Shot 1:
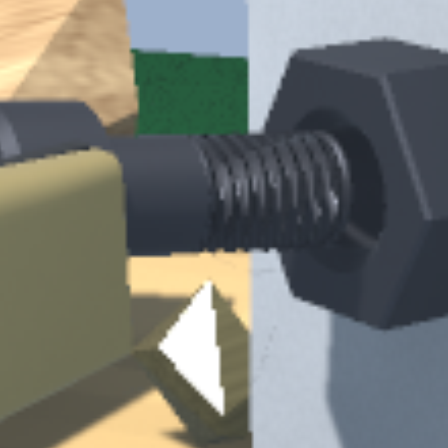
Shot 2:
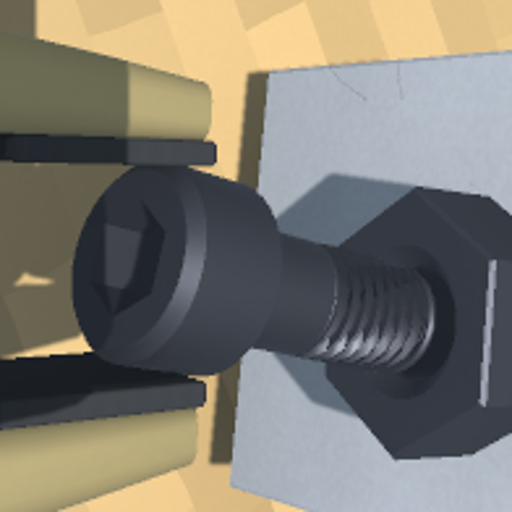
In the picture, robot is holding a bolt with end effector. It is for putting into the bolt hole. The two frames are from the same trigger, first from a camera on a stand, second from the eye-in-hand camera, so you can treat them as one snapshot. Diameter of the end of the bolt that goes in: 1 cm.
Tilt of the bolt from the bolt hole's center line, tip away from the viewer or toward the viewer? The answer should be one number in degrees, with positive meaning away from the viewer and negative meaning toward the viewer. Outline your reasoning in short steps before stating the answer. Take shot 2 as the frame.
If it were straight, the bolt would be seen about 47° from end-on
It's seen about 42° from end-on
Its back end leans 47 - 42 = 5° toward the viewer, so its tip points away from the viewer
=> +5
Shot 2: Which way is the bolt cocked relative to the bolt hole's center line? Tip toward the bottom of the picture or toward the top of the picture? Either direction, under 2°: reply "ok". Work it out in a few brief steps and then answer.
Tip at [397, 320]
30 mm back along its center line: [139, 260]
If it were straight, that would be at [111, 309]
The difference has a component of 49.3 px toward the top of the picture
At about 13.43 px/mm, that's 49.3 / 13.43 = 3.7 mm
Its back end leans asin(3.7 / 30) = 7° that way, so its tip points toward the bottom of the picture
=> down
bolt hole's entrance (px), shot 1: [333, 190]
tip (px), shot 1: [324, 189]
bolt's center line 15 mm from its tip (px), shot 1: [163, 195]
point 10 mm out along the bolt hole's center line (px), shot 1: [236, 208]
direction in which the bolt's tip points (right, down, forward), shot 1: [0.85, -0.07, 0.52]
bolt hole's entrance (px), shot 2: [402, 321]
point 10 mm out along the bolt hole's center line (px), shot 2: [319, 318]
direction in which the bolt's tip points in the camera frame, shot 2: [0.64, 0.28, 0.71]
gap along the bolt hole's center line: 0.9 mm
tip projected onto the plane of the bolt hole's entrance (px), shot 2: [404, 320]
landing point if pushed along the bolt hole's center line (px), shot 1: [333, 188]
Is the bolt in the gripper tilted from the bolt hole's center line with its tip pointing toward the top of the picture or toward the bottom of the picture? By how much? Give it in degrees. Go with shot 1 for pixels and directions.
down, 7°
